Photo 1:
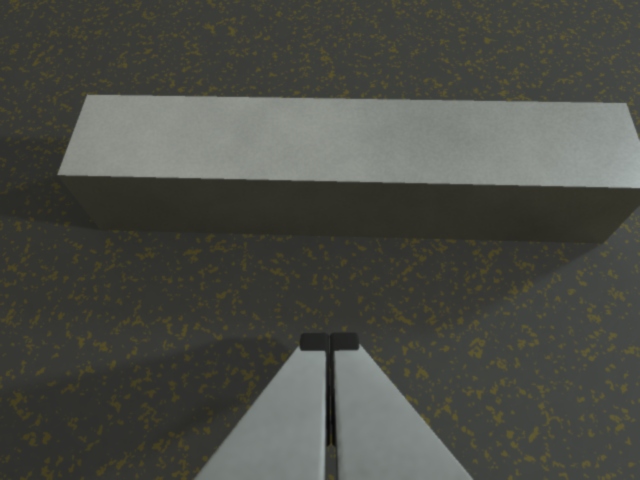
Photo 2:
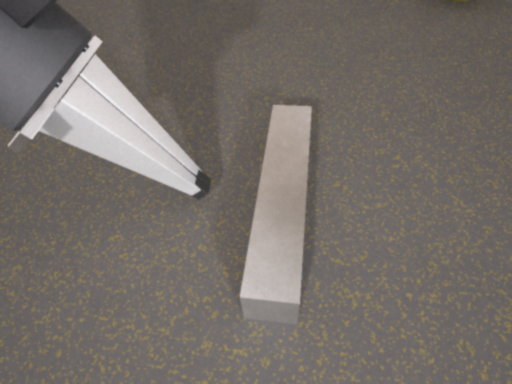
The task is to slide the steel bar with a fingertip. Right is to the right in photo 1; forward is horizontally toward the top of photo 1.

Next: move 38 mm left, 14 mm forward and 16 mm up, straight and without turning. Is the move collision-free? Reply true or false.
true
